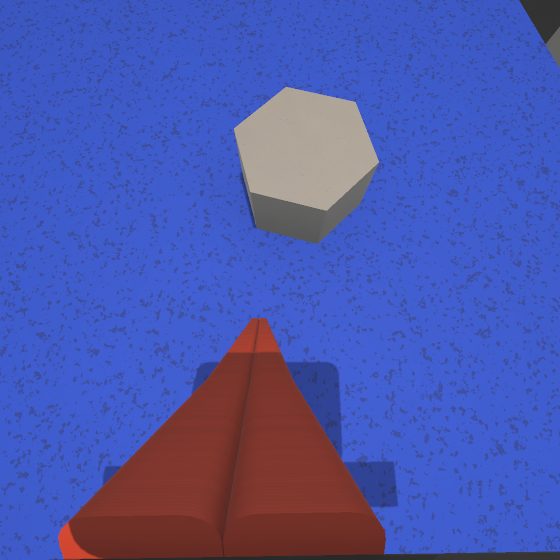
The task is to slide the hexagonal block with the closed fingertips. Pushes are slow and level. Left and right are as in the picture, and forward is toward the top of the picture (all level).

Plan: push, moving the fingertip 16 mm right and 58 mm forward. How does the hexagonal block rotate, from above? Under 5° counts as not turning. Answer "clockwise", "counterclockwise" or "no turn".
no turn
